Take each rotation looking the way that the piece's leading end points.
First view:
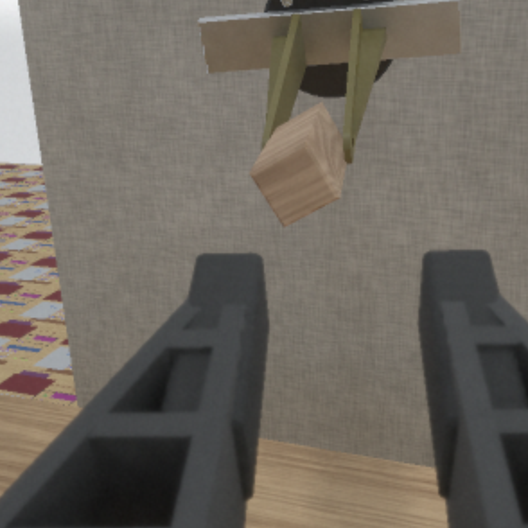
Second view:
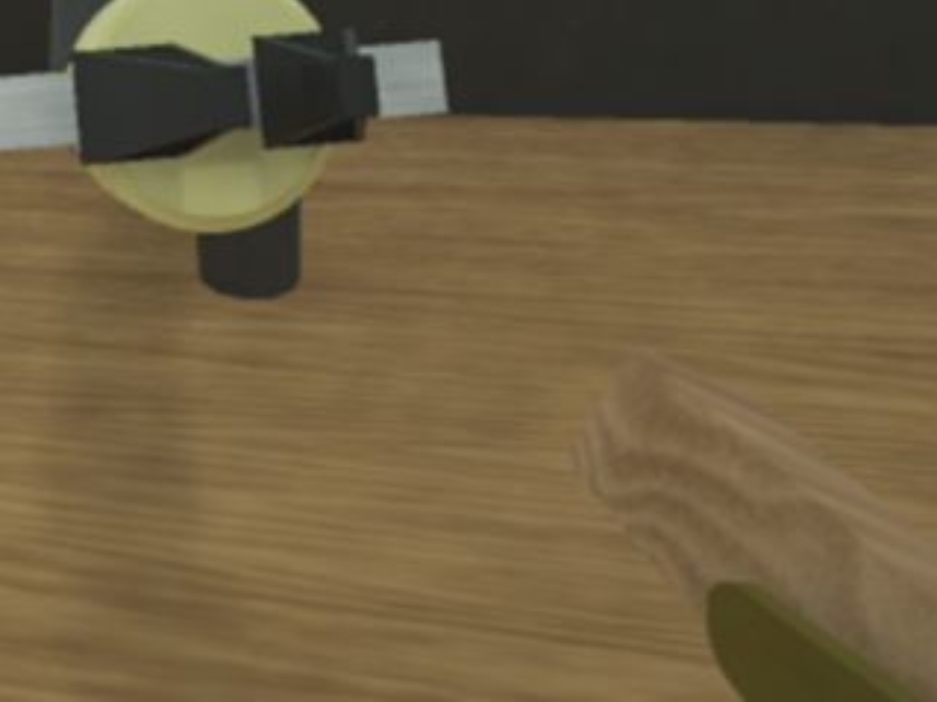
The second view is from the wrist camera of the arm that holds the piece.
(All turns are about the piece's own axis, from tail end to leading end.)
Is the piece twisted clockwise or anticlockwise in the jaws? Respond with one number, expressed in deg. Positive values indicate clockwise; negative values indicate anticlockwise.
25
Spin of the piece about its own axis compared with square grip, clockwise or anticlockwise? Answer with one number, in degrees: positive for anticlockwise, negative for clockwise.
-25
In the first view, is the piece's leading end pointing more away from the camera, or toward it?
Toward
